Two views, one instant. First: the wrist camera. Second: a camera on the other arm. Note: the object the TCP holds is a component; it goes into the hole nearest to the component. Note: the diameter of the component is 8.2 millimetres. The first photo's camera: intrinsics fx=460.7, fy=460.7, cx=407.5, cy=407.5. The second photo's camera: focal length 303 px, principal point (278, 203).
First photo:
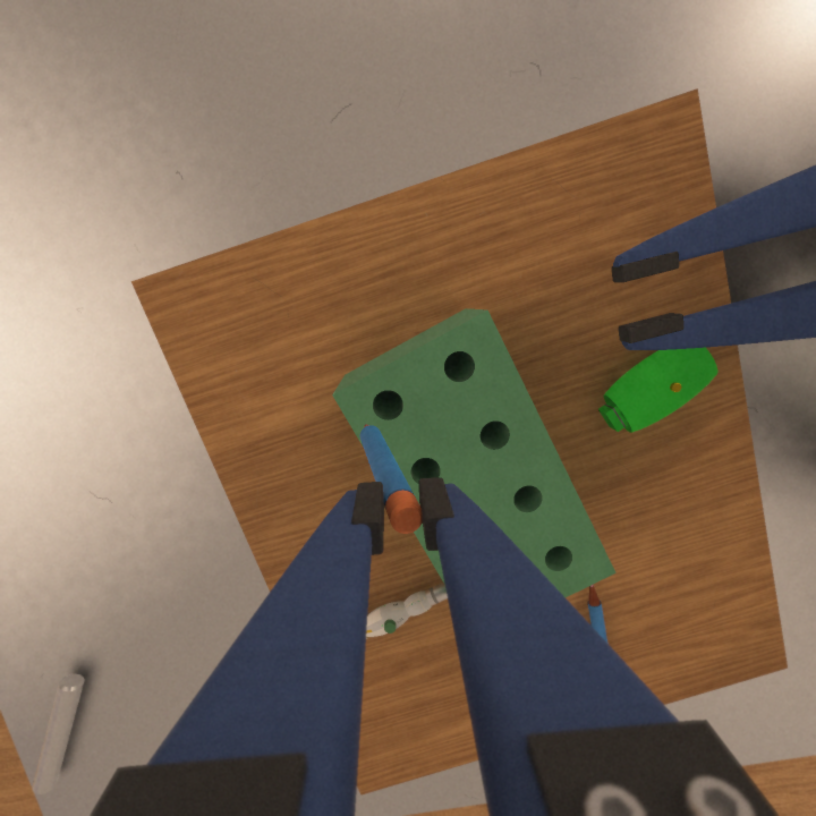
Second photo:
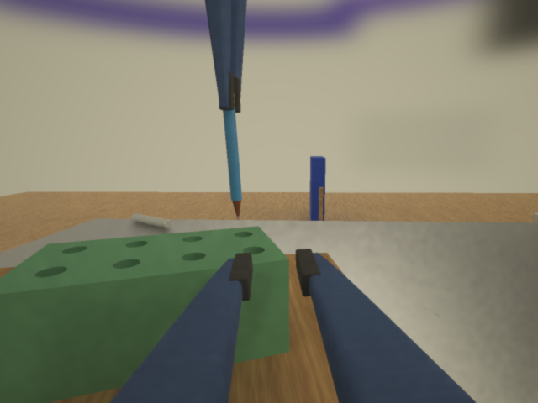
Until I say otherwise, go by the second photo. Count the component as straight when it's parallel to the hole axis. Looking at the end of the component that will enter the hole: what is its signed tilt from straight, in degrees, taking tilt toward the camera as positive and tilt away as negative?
-9°

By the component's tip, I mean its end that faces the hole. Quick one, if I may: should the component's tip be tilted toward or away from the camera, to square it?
Toward

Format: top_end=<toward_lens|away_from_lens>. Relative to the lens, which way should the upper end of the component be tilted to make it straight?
top_end=away_from_lens

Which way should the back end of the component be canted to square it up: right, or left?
It should be canted right.

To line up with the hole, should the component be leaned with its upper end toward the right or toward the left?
Its upper end should be leaned toward the right.

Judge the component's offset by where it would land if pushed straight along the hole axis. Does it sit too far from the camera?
Yes.

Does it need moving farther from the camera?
No.

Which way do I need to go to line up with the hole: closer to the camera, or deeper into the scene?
Closer to the camera.

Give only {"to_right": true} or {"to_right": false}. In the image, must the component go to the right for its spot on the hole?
{"to_right": true}

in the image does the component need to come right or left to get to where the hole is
right

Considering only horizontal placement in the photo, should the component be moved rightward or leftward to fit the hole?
It should be moved rightward.
